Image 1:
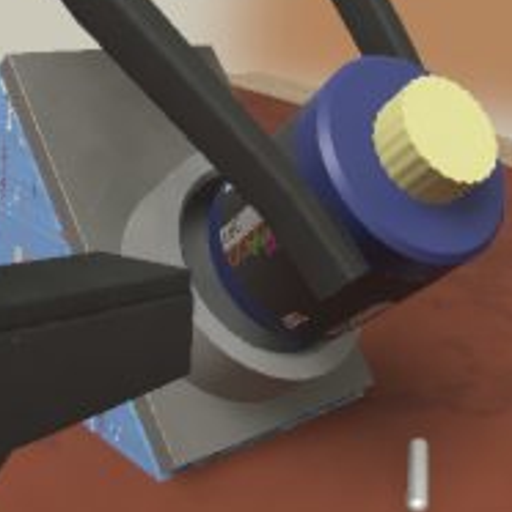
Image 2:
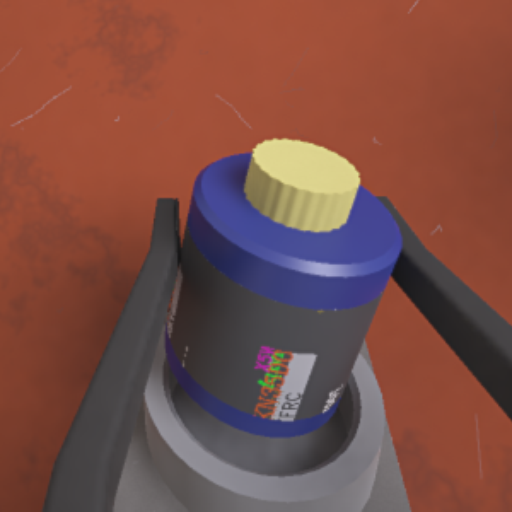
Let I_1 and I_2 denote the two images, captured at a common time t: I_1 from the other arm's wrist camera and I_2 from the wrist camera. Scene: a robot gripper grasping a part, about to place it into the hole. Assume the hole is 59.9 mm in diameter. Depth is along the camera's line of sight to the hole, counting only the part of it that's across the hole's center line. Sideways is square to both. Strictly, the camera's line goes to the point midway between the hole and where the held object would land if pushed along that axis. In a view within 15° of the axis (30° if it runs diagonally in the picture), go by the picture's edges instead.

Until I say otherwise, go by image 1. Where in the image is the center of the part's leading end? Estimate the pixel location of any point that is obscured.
(293, 251)

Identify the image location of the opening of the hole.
(269, 257)

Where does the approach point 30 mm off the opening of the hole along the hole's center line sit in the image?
(333, 211)

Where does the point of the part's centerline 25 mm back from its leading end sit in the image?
(338, 217)

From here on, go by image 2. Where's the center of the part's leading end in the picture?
(249, 357)

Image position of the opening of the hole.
(257, 378)

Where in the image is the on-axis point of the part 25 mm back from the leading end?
(265, 301)

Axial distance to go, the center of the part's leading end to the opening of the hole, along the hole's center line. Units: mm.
7.1 mm

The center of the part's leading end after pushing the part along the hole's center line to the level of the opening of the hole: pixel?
(248, 372)

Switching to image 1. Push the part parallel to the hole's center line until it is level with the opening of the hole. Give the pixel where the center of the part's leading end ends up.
(278, 261)

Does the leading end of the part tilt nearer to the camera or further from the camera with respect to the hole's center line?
Further

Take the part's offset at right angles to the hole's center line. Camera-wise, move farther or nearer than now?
Nearer

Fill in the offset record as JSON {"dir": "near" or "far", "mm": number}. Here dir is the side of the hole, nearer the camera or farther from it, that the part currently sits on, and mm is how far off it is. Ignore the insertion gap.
{"dir": "far", "mm": 2.4}

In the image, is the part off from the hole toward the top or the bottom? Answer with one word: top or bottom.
bottom

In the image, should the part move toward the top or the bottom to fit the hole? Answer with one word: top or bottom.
top

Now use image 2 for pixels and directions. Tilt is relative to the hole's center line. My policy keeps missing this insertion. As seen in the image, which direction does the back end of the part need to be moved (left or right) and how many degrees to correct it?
Left, 9.5 degrees

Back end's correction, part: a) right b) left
b
